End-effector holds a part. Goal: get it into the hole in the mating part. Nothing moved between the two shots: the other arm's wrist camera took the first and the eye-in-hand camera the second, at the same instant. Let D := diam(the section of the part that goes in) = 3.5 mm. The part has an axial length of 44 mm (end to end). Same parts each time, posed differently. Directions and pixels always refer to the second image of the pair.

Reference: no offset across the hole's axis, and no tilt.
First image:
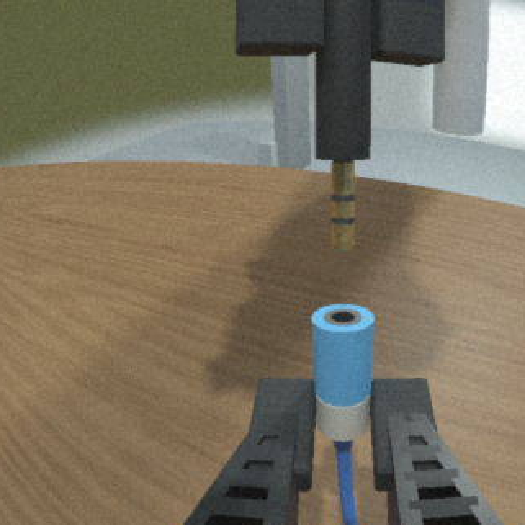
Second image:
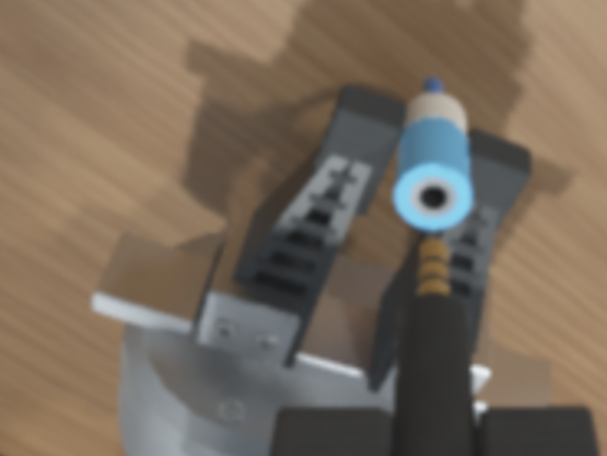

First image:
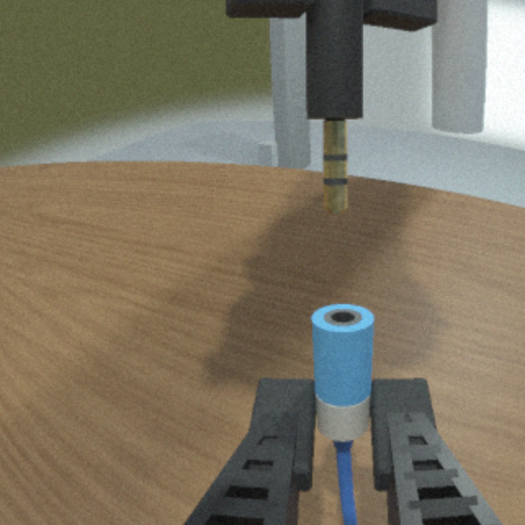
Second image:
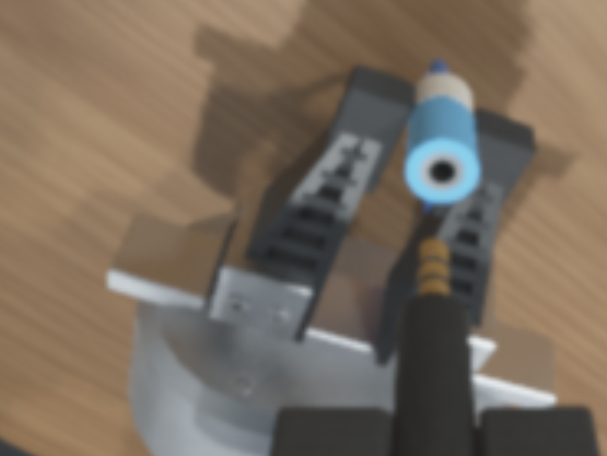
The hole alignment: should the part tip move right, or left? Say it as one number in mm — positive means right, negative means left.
+1
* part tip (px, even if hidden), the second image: [433, 247]
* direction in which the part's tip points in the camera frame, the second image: [-0.02, -0.59, 0.80]
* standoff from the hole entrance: 18 mm

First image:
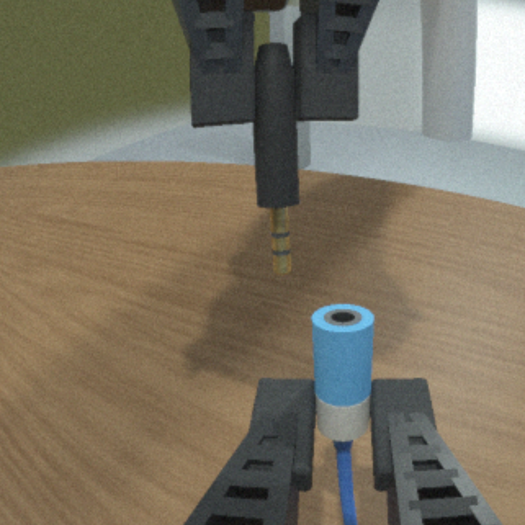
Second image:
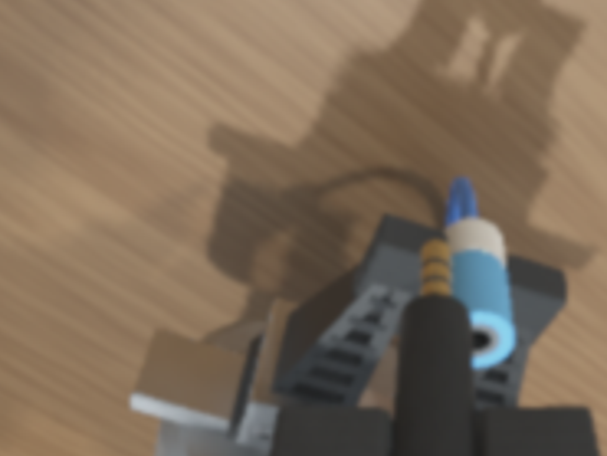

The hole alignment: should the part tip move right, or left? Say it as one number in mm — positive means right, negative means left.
+5
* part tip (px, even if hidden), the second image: [436, 249]
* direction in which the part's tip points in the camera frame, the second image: [-0.01, -0.59, 0.81]
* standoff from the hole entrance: 3 mm

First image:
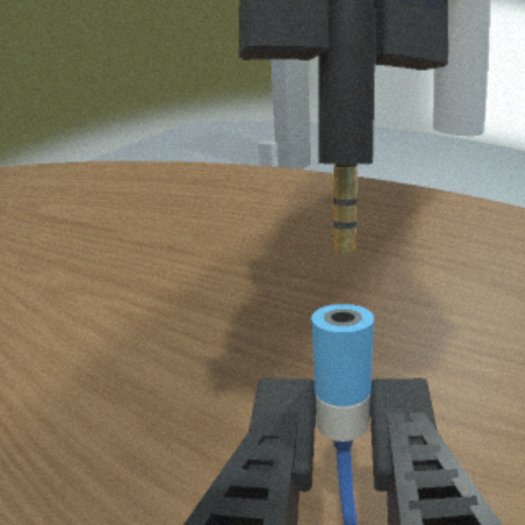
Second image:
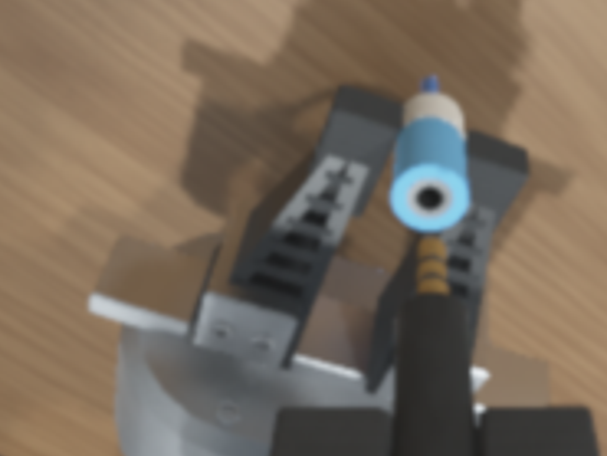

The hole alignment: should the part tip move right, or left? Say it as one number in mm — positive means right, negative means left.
0
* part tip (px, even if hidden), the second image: [431, 246]
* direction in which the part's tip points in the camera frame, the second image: [-0.03, -0.60, 0.80]
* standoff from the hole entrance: 11 mm
